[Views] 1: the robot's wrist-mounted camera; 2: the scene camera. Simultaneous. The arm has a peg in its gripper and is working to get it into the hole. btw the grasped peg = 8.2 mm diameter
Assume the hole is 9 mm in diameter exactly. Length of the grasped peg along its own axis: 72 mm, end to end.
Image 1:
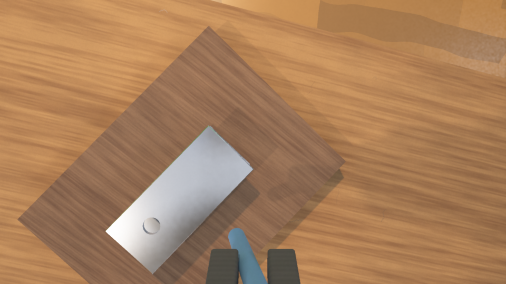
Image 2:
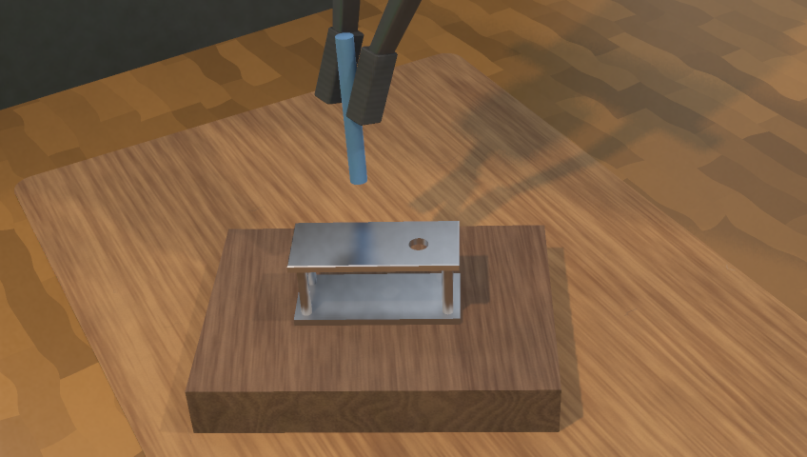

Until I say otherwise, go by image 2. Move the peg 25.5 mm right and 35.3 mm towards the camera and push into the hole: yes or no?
No. Tilt the peg's tail end 5° towards the camera, pivoting on its leading end. Then make that move, and push it straight in.
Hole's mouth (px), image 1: (151, 226)
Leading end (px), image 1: (236, 236)
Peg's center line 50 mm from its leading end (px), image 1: (253, 279)
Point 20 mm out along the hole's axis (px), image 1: (143, 236)
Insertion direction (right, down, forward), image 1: [-0.08, -0.03, 1.00]
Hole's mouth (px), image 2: (418, 244)
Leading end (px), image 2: (358, 180)
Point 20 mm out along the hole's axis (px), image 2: (417, 207)
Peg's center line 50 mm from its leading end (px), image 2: (348, 81)
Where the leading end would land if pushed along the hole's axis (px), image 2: (360, 202)
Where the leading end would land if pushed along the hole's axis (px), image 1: (235, 229)
